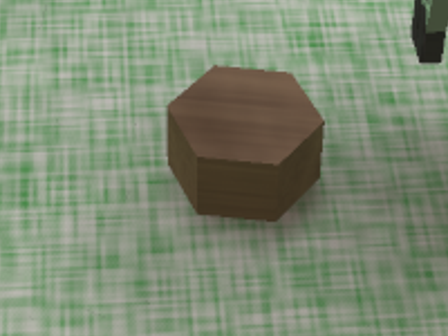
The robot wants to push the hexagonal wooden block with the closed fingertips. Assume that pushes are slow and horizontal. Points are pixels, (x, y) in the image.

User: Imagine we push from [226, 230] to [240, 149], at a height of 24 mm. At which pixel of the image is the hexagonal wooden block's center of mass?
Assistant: [244, 142]

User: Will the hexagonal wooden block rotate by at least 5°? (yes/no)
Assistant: no
